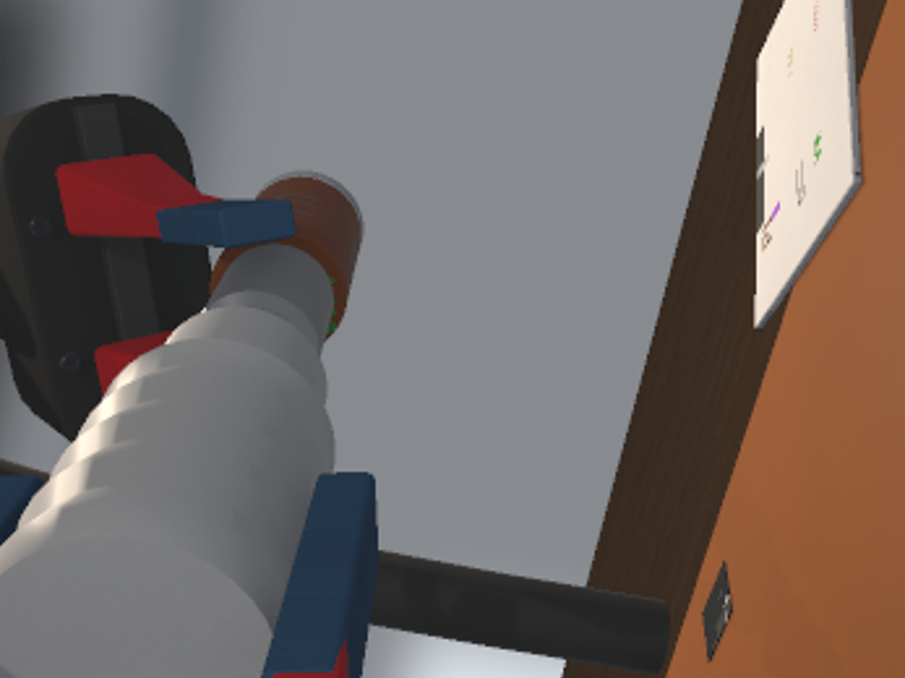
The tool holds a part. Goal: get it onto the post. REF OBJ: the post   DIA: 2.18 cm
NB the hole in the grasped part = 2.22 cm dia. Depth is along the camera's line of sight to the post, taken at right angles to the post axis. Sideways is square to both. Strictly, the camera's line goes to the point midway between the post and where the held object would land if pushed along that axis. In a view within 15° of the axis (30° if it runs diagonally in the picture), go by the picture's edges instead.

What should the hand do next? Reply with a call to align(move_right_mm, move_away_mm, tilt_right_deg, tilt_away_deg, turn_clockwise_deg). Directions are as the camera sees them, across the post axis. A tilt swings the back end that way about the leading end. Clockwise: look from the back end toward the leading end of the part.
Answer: align(-0.1, 0.0, 0, 0, 0)
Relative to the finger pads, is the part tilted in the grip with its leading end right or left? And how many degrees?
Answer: 2° left
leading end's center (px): (242, 385)
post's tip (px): (253, 355)
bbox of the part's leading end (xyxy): [155, 306, 327, 459]
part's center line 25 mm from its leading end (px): (211, 460)
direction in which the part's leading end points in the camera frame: [-0.05, -0.38, 0.92]
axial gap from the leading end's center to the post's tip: 12.0 mm
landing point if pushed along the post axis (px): (254, 355)
